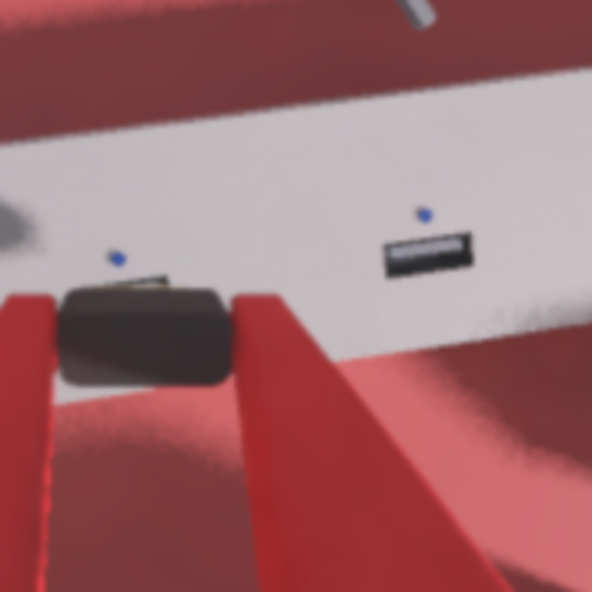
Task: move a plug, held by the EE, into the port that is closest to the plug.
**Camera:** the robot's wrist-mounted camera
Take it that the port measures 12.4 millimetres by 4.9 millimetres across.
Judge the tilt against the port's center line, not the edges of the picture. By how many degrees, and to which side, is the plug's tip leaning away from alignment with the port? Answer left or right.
9 degrees, right
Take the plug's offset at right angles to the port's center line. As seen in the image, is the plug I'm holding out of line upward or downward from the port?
upward
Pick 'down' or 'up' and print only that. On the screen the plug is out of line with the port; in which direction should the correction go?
down
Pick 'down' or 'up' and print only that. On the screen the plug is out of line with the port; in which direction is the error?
up
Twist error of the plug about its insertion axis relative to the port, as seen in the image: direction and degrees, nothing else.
clockwise 7°
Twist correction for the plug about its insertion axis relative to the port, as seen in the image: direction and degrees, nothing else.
counterclockwise 7°
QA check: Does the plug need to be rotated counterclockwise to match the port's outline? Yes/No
Yes
